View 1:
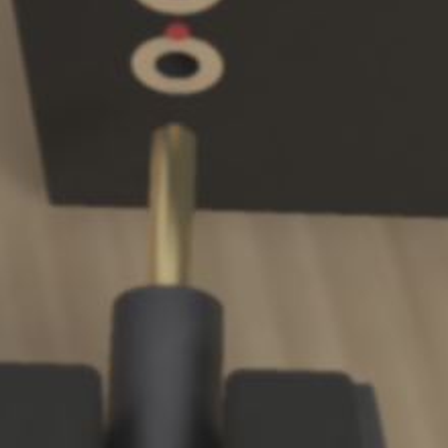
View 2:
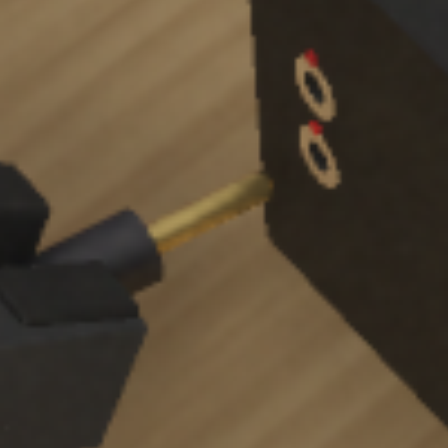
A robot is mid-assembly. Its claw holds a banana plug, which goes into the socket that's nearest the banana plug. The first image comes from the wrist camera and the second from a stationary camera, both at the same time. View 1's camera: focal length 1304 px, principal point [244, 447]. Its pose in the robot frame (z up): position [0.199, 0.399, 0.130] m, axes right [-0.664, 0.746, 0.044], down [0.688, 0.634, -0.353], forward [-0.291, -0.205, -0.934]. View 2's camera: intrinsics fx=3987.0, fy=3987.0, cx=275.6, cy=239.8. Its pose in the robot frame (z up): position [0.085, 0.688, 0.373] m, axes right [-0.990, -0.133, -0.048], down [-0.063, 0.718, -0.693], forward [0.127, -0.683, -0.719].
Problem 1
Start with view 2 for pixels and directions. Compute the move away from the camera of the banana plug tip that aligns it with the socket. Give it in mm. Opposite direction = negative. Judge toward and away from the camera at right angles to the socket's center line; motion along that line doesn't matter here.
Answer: -0.1

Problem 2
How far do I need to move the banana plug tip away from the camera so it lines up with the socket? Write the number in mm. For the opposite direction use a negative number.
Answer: -0.1

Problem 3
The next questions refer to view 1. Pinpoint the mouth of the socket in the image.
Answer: [177, 65]

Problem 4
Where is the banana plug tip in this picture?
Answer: [174, 133]

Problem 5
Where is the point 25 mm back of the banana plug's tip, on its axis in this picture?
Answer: [165, 384]

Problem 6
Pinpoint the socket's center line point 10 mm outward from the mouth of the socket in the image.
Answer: [174, 156]

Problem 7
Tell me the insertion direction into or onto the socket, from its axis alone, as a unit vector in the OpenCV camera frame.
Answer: [0.01, -0.94, 0.35]

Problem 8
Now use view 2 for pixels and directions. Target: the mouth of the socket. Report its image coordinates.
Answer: [318, 156]

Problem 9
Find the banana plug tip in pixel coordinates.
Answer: [267, 182]

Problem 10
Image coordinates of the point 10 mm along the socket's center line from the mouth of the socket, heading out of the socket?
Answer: [250, 190]

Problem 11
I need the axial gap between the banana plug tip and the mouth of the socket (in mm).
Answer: 7.5 mm

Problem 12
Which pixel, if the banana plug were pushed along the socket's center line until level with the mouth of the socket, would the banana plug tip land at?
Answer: [318, 156]

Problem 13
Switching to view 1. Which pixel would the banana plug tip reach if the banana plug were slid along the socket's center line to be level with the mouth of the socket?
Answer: [176, 65]
